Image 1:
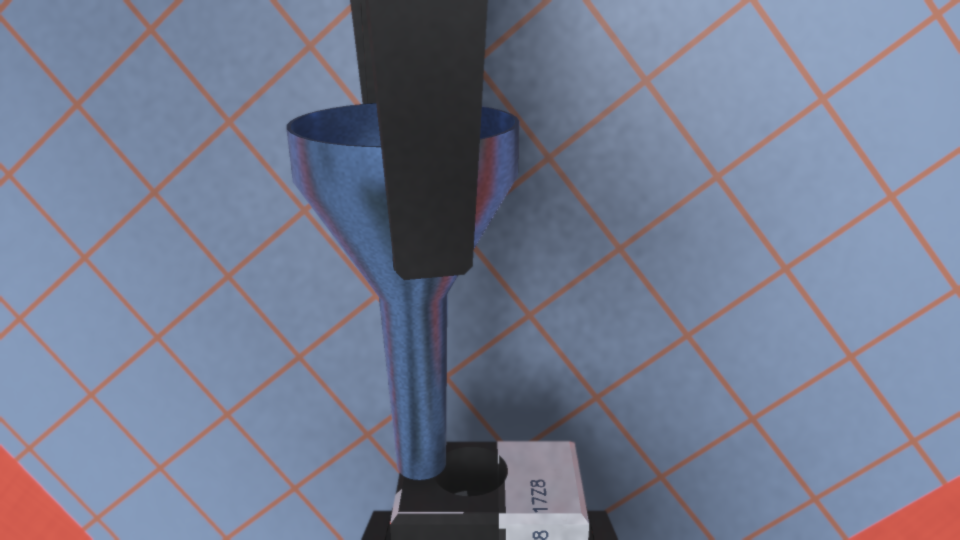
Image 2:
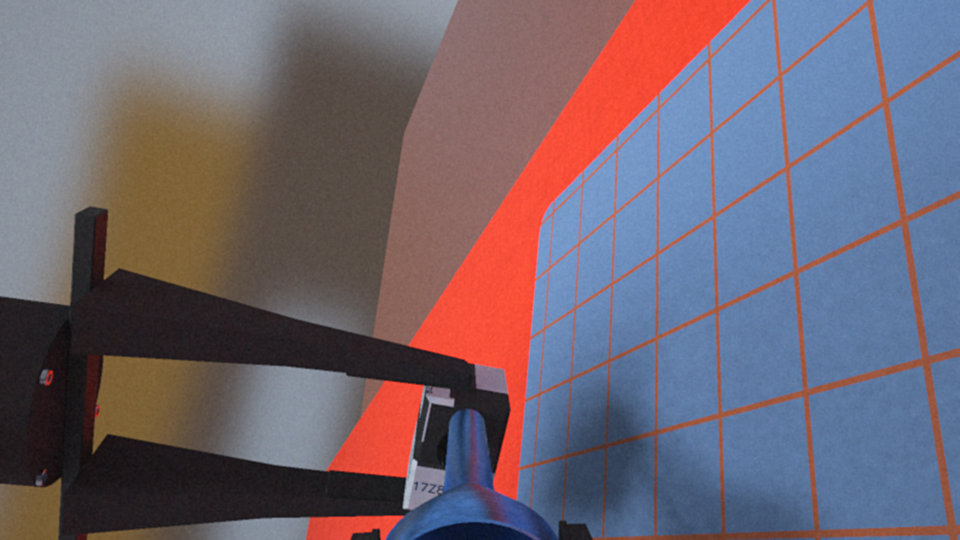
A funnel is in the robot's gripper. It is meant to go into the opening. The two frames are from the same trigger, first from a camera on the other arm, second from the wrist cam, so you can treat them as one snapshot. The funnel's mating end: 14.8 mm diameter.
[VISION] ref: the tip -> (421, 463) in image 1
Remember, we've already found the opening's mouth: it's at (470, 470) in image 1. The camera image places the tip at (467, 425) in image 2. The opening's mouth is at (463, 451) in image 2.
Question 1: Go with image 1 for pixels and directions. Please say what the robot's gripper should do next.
Move the funnel 0.012 m to the right. Then push it straight in.
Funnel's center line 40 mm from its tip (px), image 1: (414, 315)
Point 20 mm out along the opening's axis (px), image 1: (469, 401)
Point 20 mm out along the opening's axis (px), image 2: (463, 484)
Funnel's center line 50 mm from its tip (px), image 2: (469, 516)
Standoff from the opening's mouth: 0.003 m
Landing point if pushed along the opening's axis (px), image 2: (466, 420)
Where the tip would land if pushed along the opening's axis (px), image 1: (422, 473)
